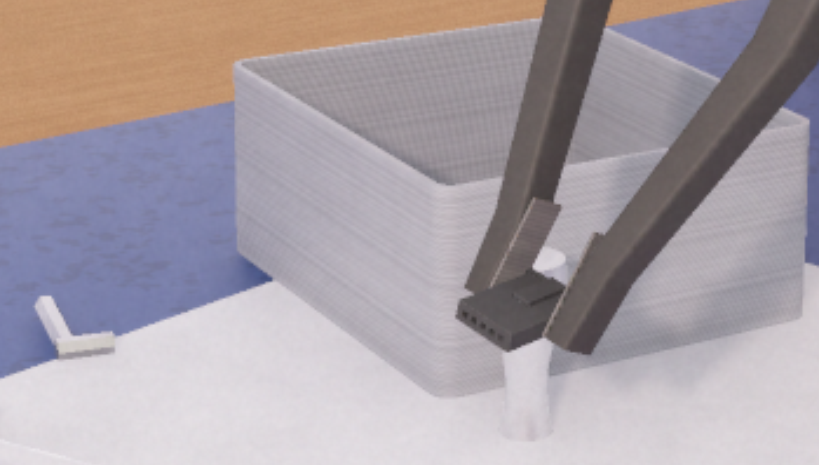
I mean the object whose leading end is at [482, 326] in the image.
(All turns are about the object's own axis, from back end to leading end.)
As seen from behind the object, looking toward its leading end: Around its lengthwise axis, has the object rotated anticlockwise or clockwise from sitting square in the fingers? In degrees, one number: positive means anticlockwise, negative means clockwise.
2
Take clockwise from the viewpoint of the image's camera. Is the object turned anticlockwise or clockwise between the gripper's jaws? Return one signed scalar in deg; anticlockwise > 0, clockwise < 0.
-2
